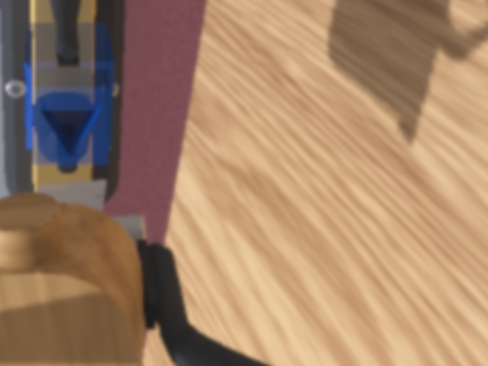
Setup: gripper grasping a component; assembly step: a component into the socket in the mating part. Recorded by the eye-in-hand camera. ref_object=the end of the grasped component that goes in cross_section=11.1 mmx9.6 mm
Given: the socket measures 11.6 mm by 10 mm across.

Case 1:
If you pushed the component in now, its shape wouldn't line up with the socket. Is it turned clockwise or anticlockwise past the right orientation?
It's turned anticlockwise past it.
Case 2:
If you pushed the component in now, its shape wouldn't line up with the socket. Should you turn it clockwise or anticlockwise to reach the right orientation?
Turn it clockwise.
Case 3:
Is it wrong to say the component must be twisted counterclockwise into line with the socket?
Yes
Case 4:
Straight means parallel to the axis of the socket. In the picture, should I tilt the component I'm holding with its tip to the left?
Yes
